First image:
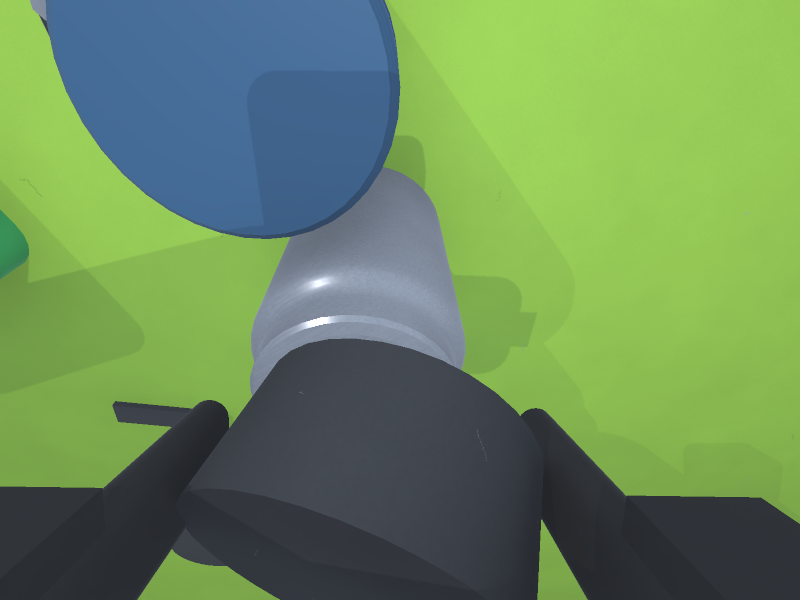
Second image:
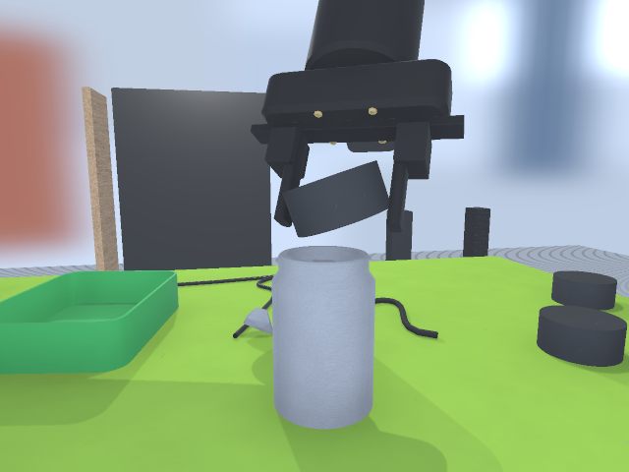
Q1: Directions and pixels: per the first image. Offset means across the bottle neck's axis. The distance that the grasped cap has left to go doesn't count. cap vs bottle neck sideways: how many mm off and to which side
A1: 9.4 mm, right
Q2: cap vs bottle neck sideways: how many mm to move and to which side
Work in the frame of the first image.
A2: 9.4 mm, left
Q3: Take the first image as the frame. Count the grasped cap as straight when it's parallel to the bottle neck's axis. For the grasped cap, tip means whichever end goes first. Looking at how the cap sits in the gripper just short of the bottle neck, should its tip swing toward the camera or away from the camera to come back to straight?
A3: Its tip should swing 5° away from the camera.
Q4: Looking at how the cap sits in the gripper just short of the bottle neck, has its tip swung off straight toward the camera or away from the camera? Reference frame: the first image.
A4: Its tip has swung 5° toward the camera.
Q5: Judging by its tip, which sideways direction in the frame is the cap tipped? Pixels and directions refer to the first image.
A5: Right
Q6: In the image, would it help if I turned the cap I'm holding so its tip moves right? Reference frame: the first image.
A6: No
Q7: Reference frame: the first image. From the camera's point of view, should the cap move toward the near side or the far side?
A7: Toward the far side.
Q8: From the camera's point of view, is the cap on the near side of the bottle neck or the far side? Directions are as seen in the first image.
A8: The near side.
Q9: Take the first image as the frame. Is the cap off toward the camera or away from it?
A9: toward
